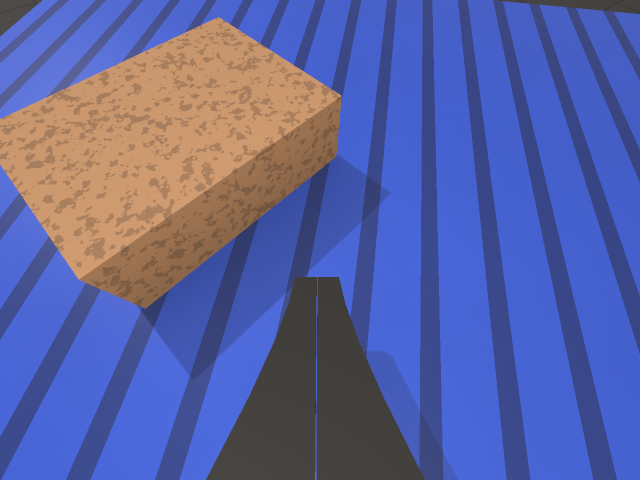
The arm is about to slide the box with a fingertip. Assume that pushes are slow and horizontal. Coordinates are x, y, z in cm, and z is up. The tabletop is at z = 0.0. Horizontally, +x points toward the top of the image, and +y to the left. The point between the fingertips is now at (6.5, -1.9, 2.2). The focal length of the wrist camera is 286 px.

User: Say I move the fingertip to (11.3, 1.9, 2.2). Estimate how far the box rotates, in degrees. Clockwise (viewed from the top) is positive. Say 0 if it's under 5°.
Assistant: 0

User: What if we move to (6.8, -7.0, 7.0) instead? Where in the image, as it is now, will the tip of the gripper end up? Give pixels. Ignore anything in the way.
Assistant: (625, 193)

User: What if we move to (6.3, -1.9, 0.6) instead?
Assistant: (316, 311)

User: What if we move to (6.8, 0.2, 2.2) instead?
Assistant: (251, 283)

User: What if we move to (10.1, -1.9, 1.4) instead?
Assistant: (317, 208)

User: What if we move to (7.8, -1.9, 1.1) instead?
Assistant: (317, 266)

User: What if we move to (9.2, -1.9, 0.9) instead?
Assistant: (317, 235)
